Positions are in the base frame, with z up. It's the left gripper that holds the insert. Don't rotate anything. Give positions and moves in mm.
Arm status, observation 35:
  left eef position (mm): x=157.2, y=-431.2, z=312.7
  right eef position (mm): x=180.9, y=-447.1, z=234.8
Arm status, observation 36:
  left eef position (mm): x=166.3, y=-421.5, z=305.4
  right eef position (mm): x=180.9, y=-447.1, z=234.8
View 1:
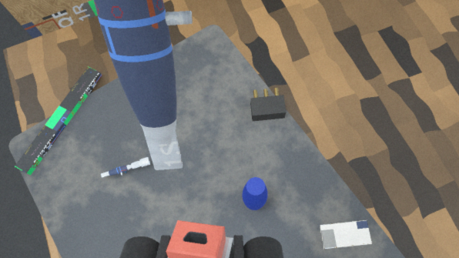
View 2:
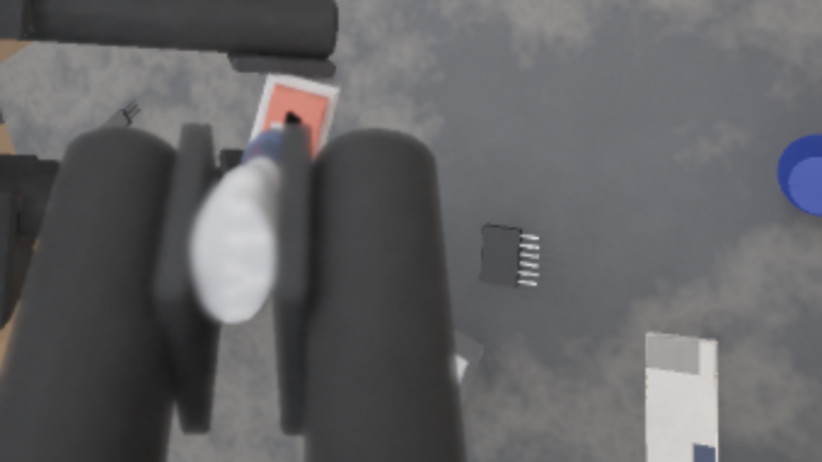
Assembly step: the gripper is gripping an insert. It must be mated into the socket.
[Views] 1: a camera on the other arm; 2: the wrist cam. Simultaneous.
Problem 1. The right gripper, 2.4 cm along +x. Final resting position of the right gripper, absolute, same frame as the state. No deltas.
x=204.9, y=-447.1, z=234.8
